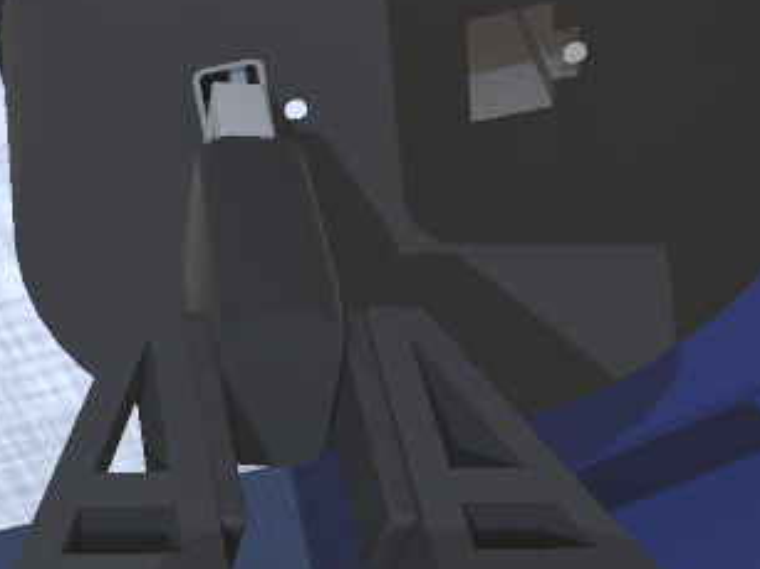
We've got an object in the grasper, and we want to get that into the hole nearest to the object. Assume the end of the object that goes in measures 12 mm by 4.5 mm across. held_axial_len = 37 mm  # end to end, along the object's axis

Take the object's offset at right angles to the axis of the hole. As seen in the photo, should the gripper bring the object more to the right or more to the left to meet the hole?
It should bring it more to the right.
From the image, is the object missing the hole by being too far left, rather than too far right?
Yes
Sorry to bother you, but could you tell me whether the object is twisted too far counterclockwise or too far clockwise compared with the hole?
Clockwise
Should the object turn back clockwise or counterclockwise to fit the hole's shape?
counterclockwise
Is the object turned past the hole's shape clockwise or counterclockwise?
clockwise
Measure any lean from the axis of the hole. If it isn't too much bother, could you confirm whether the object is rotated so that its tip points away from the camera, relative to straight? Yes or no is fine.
Yes
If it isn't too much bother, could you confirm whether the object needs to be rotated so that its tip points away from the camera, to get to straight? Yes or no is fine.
No
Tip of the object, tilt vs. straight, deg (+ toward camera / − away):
-12.9°
